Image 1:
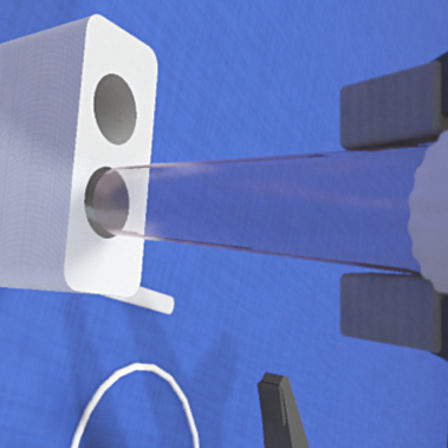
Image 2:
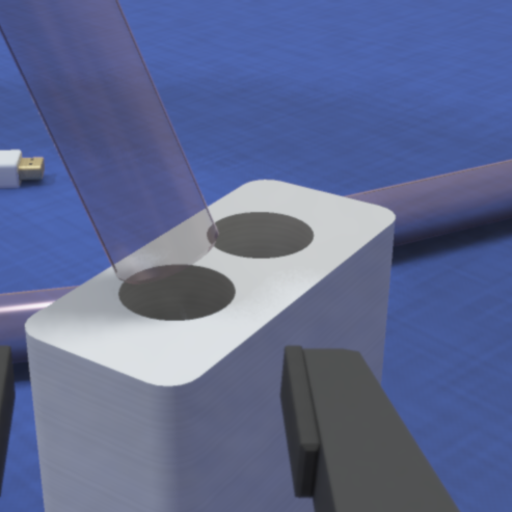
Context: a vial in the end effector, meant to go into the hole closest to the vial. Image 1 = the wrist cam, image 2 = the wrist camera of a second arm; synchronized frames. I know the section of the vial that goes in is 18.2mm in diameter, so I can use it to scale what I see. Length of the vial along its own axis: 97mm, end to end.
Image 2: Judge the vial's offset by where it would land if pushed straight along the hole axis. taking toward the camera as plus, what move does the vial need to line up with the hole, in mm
+0.7 mm
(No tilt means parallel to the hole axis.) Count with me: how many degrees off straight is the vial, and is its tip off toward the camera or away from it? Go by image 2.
8 degrees, toward the camera.
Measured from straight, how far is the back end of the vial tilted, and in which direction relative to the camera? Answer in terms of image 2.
8°, away from the camera
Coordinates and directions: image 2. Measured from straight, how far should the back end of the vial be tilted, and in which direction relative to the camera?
8°, toward the camera
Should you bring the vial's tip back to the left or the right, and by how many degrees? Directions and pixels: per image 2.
The left, 22°
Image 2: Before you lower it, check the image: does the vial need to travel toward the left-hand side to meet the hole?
No
